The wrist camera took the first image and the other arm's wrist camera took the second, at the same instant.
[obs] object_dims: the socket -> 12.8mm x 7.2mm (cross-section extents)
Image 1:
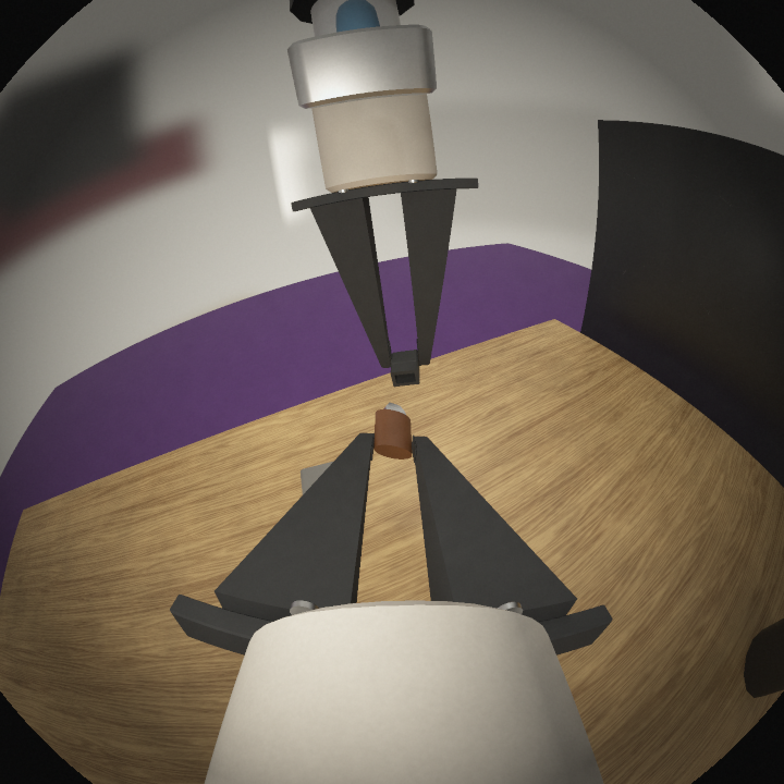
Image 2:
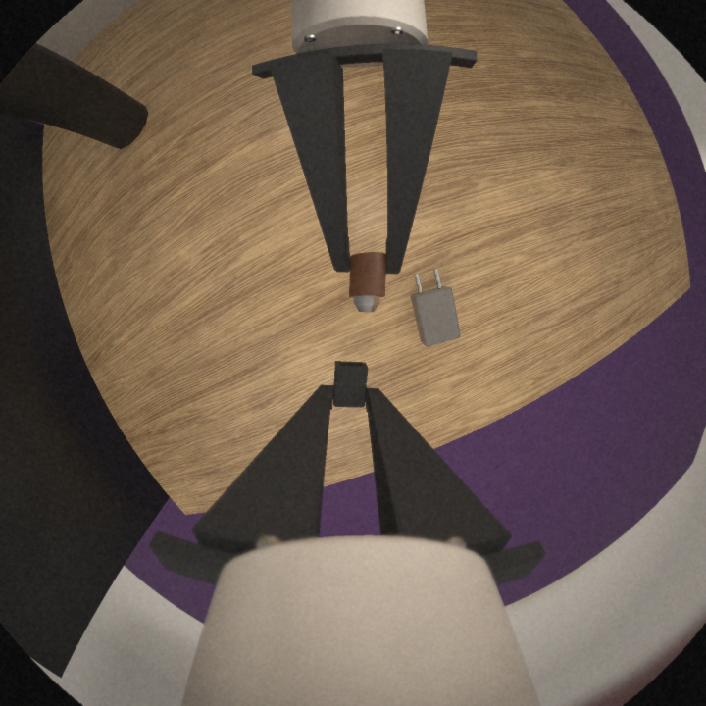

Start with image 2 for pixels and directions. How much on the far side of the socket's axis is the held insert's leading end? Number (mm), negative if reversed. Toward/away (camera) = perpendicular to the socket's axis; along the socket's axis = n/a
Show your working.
Image 2: leading end at [366, 311], socket at [351, 364]
Image 1: leading end at [393, 405], socket at [405, 378]
Let g be the gap along the axis, d the offset away from image 2's camera, and s the offset to the right in image 2
s ≈ 6.0 mm
In image 2 it looks 27.6 mm out along the axis: 0.97 g + 0.26 d - 0.01 s = 27.6
In image 1 it looks 15.5 mm out along the axis: 0.63 g + 0.77 d + 0.05 s = 15.5
Solving: g = 29.7 mm, d = -4.6 mm
=> -4.6
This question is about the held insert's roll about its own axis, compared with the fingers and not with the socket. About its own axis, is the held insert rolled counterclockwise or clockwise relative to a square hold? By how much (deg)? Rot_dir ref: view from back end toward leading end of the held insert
25° clockwise
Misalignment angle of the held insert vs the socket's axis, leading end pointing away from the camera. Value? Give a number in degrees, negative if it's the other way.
-7
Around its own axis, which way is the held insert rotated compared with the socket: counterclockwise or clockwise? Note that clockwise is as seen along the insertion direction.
Clockwise
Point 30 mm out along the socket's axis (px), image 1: [404, 411]
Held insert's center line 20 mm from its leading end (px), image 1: [393, 435]
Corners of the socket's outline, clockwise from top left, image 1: [394, 375], [414, 372], [416, 381], [396, 383]
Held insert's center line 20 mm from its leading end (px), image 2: [367, 274]
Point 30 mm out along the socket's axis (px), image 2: [355, 310]
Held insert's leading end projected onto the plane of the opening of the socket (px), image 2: [361, 367]
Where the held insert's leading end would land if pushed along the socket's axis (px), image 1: [395, 372]
